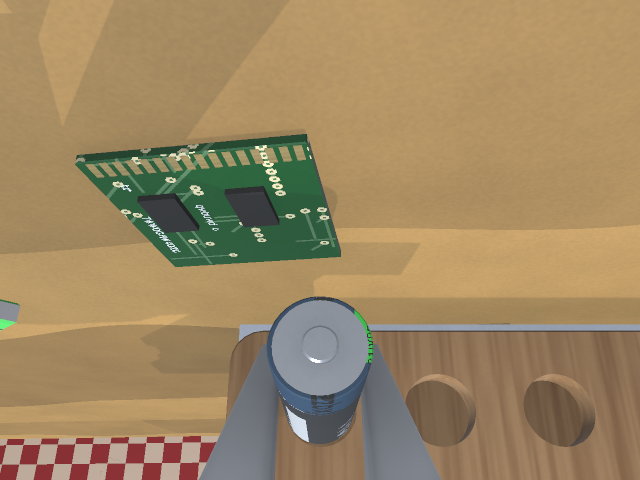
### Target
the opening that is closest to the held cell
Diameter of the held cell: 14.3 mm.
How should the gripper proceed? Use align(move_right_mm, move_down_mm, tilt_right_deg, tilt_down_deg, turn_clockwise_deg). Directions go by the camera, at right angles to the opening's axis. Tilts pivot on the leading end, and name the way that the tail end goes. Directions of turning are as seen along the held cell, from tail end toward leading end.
align(0.3, -0.2, 0, 0, 0)
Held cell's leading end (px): (319, 408)
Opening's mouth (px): (321, 409)
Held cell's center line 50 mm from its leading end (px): (320, 346)
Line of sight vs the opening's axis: 9°
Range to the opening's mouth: 12.9 cm
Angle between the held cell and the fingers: 67°
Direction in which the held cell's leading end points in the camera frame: [0.00, 0.43, 0.90]

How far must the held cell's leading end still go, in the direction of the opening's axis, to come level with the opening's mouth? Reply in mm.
Hard to tell from nearly end-on: probably 0 to 11 mm. A side view would help.
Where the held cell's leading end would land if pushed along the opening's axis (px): (319, 410)
